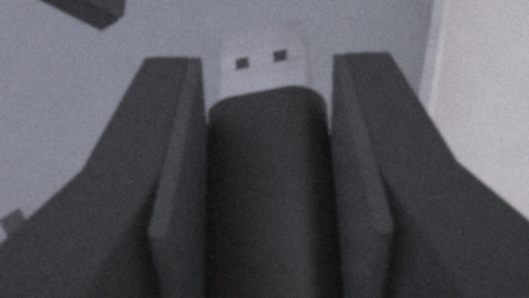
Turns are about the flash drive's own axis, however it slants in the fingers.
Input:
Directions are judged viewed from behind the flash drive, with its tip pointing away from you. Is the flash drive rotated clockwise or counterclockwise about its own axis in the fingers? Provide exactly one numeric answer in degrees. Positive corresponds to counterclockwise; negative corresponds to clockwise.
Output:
16
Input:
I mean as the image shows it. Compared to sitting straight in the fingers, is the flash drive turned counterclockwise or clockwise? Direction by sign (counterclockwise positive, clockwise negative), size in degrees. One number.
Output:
16
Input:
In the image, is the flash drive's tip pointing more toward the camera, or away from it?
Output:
away
